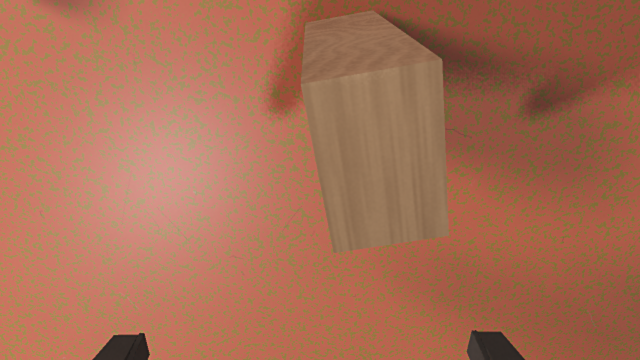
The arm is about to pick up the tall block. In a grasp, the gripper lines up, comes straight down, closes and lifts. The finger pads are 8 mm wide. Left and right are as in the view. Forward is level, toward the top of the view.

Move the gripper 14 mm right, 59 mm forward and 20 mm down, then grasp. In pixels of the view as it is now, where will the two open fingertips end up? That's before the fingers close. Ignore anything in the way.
(194, 82) and (544, 85)

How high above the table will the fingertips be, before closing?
55 mm

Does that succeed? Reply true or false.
true

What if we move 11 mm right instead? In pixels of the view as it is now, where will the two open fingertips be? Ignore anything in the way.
(192, 342) and (511, 339)

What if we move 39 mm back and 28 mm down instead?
(196, 358) and (423, 356)

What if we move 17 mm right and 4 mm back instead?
(219, 354) and (531, 351)
